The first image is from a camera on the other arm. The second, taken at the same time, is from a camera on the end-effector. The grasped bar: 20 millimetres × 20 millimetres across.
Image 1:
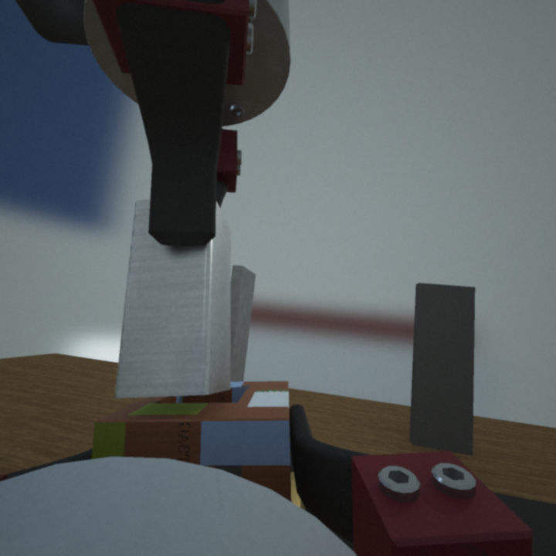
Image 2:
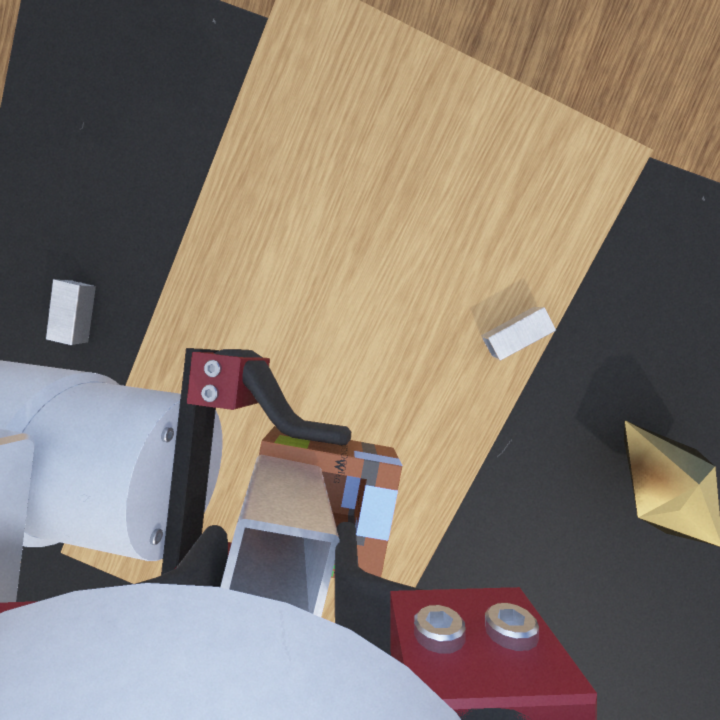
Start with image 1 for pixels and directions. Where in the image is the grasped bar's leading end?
(178, 393)
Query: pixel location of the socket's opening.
(206, 394)
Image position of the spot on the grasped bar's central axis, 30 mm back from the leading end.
(184, 270)
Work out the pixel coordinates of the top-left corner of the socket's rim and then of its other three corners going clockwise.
(154, 403), (182, 387), (248, 386), (237, 402)
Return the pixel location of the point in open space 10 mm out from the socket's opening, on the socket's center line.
(207, 356)
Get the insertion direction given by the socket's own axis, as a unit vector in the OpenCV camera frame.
[0.02, 0.98, -0.17]
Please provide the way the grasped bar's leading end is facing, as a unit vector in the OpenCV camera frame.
[0.04, 0.95, -0.30]
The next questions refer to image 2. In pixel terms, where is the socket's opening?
(328, 505)
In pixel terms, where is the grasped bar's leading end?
(282, 492)
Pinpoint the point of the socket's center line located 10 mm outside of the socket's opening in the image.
(327, 519)
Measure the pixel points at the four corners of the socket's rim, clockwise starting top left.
(302, 467), (366, 479), (354, 542), (290, 531)
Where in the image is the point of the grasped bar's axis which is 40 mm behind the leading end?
(278, 562)
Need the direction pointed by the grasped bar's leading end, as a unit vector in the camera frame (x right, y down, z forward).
[-0.17, -0.02, 0.99]
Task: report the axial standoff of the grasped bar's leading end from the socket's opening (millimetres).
3.2 mm
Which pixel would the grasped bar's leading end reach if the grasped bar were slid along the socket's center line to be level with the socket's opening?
(284, 488)
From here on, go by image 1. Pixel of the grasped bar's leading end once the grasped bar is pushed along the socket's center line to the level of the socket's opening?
(178, 407)
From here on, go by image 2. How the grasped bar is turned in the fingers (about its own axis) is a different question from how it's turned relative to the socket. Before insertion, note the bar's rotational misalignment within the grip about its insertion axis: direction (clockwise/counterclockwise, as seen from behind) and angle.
Clockwise, 15°
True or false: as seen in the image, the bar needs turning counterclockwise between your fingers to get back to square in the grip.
True
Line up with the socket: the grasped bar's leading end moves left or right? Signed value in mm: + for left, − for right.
-14.8
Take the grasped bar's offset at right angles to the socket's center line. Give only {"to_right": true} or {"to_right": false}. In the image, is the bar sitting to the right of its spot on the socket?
{"to_right": false}
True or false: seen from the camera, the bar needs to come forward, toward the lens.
False
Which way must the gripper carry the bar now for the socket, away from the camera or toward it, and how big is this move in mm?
Away from the camera, 1.9 mm.
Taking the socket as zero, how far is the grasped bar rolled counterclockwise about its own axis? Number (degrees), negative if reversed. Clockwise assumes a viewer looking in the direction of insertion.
-4
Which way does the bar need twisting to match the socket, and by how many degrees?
Counterclockwise, 4°
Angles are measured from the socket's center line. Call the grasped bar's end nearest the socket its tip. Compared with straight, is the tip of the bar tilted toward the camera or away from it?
The tip is tilted 2° away from the camera.
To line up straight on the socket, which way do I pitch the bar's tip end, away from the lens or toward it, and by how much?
Toward the lens, 2°
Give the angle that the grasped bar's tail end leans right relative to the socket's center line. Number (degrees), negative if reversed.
7
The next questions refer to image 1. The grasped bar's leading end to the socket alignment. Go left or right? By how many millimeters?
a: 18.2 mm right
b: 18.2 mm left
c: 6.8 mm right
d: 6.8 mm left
c
